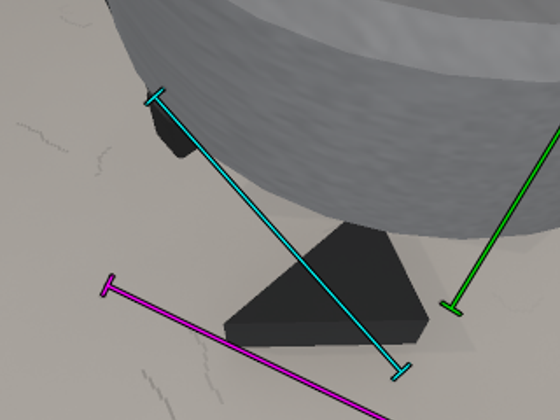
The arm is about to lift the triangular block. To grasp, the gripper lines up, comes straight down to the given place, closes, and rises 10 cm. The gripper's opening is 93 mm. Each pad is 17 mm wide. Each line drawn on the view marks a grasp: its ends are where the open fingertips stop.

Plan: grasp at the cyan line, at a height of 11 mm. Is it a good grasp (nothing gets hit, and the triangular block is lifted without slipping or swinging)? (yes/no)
yes
